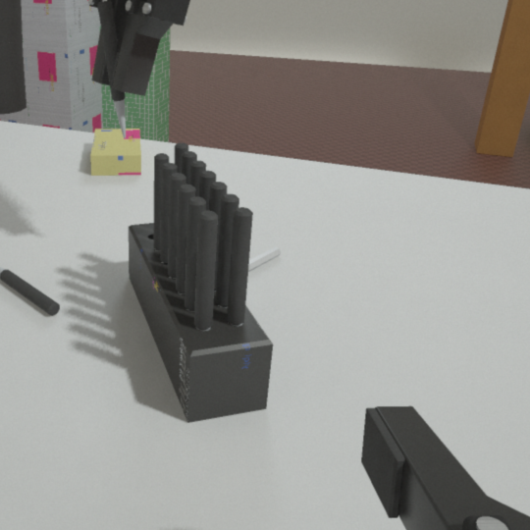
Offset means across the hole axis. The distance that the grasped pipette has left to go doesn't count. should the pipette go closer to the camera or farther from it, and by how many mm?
closer to the camera, 28 mm
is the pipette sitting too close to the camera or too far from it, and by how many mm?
too far from the camera, 28 mm
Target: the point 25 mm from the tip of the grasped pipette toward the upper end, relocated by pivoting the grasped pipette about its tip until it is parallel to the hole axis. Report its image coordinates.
(123, 88)
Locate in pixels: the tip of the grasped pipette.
(124, 137)
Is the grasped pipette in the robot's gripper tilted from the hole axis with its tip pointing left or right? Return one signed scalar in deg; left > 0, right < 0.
-7.6
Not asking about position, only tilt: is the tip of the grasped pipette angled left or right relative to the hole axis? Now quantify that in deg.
7.6 deg right
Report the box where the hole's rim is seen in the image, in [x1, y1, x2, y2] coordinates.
[147, 234, 160, 239]
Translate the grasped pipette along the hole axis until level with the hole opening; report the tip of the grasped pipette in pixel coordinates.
(125, 213)
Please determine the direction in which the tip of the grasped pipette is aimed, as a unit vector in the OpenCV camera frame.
[0.13, 0.94, 0.32]
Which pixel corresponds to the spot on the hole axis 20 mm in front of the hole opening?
(154, 199)
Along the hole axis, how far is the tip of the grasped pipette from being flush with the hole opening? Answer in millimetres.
42 mm
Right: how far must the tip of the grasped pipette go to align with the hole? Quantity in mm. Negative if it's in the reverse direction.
15
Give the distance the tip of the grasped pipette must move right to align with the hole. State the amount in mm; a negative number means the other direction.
15
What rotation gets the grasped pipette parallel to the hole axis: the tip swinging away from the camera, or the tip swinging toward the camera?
Away
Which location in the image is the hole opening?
(154, 236)
